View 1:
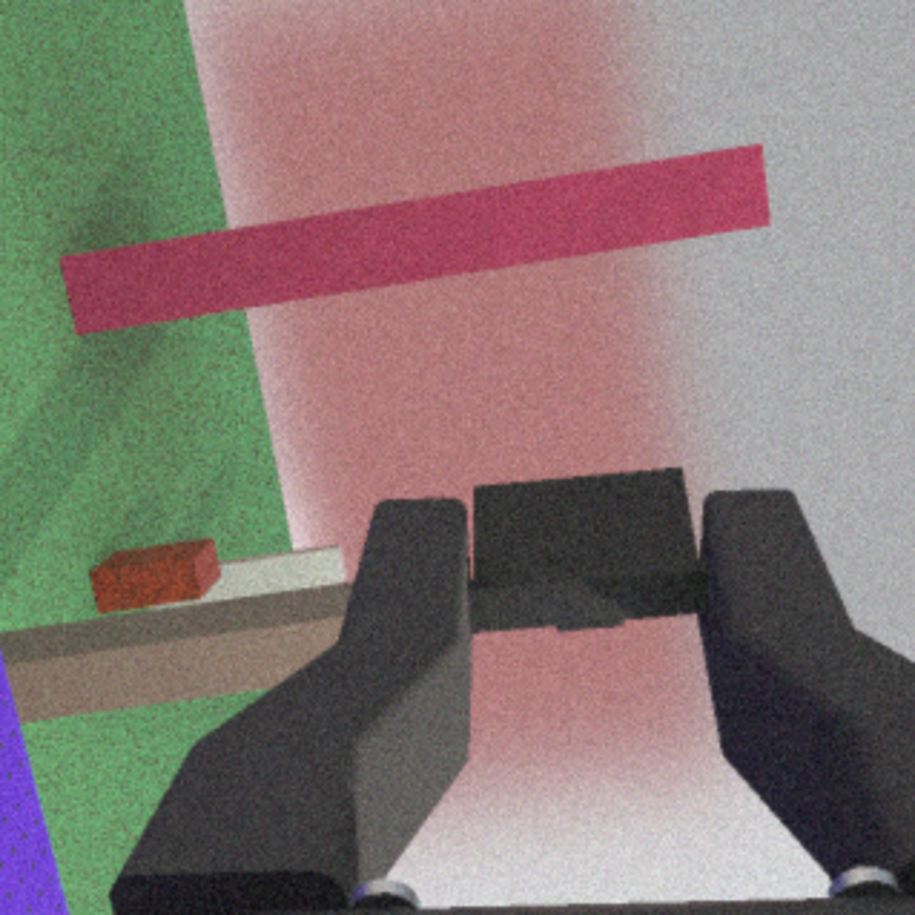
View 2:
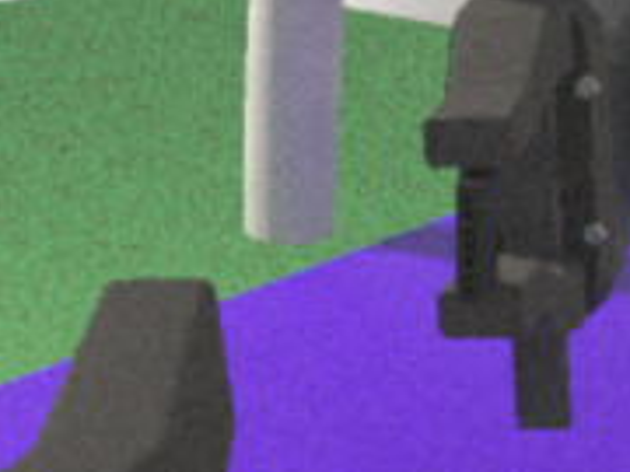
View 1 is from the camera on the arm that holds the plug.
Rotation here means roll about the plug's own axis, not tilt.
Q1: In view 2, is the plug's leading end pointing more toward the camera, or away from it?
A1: toward

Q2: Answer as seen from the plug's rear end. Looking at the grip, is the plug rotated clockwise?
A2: no
